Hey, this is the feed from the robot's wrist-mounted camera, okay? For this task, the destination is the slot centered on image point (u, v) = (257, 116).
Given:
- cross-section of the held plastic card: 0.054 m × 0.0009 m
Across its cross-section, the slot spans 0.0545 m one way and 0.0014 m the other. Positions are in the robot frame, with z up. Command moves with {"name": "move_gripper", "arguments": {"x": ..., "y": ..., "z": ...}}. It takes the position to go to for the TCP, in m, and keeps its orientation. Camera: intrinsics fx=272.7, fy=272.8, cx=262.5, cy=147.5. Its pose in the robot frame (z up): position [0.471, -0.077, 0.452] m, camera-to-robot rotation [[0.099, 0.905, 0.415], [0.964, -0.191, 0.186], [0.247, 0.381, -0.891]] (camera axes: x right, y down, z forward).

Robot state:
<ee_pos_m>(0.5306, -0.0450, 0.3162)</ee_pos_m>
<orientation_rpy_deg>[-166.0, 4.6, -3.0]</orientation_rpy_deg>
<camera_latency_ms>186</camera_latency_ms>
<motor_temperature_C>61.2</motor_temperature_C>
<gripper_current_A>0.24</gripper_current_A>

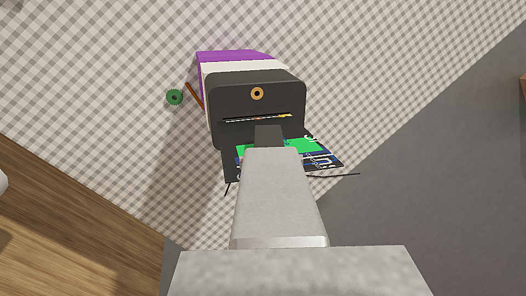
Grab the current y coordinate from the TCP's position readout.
-0.0450 m
